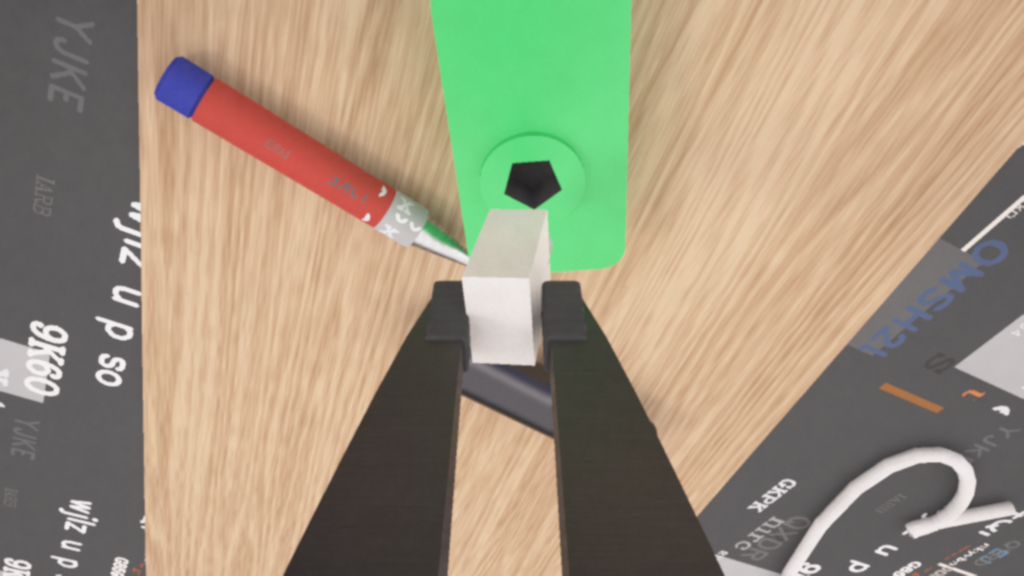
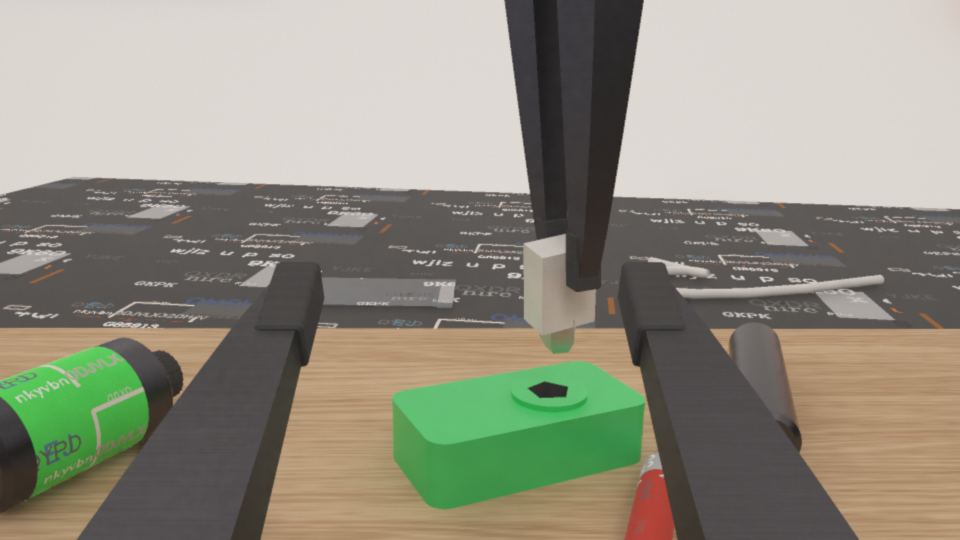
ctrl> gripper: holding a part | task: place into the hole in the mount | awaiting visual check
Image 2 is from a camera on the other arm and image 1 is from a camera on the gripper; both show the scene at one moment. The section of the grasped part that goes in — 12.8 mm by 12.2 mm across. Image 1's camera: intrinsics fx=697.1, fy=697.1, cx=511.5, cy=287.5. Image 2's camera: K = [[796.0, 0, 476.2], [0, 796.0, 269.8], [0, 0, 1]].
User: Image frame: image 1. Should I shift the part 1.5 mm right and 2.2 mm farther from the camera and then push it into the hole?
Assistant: No. That move goes the wrong way. Tilt the part's tail end 9° right and 7° farther from the camera, pivoting on its leading end. Move the part 1.5 mm right and 2.2 mm closer to the camera. Then guide it straight in.
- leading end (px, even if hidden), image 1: (528, 227)
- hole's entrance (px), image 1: (532, 183)
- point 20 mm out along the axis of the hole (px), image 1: (534, 228)
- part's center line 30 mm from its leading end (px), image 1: (507, 296)
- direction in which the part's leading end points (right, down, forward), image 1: [0.16, -0.54, 0.83]
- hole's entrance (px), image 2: (549, 390)
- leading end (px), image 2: (558, 347)
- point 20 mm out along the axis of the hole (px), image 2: (551, 336)
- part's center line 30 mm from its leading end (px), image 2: (559, 269)
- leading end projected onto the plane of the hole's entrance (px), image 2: (556, 390)
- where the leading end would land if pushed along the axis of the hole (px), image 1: (526, 191)
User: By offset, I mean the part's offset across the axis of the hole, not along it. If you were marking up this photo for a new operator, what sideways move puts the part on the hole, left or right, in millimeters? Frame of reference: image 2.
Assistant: Left, 2.6 mm
